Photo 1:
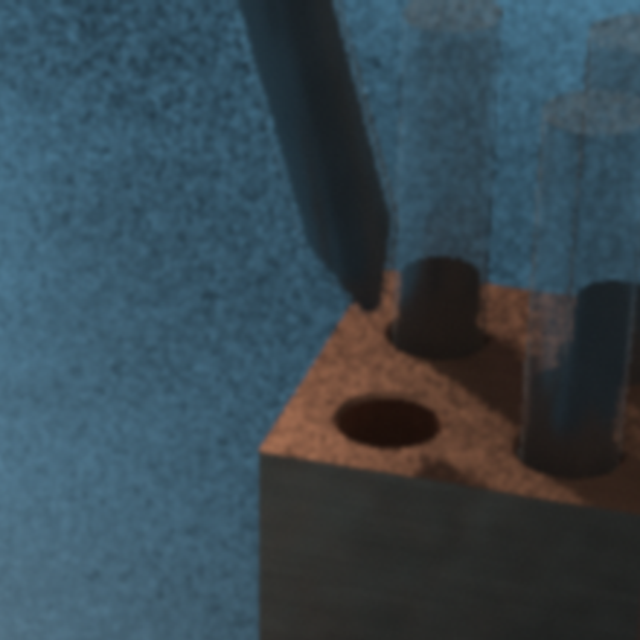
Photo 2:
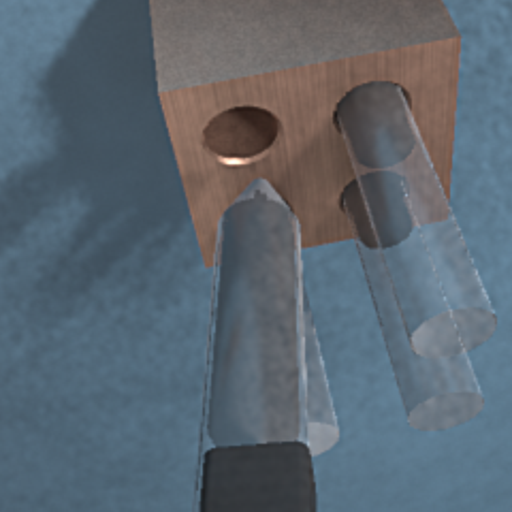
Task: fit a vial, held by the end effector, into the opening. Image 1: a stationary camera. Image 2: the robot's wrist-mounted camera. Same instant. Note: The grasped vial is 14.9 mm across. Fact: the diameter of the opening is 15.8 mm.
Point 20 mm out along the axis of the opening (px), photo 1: (393,304)
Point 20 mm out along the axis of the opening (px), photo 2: (256,208)
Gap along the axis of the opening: 17.9 mm
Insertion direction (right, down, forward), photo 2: [-0.16, -0.67, 0.72]

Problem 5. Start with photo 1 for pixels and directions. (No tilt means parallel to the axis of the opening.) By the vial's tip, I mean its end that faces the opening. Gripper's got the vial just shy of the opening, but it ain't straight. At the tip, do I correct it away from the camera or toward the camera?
Toward

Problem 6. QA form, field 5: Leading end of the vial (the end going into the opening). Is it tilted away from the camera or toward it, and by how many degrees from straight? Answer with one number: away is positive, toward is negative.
4.5°
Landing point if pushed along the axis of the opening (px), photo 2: (246,122)
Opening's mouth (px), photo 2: (242,136)

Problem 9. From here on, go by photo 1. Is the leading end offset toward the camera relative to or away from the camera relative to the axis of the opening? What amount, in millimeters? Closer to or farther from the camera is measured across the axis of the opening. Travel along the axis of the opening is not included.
Away, 2.4 mm
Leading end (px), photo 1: (371,309)

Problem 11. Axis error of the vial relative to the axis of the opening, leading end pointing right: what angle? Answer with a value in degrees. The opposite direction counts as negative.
14.5

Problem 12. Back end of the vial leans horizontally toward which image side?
Left
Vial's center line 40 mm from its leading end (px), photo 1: (306,77)
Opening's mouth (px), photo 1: (389,419)
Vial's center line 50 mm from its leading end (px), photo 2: (254,397)
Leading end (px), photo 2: (259,186)
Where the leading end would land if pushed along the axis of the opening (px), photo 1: (368,411)
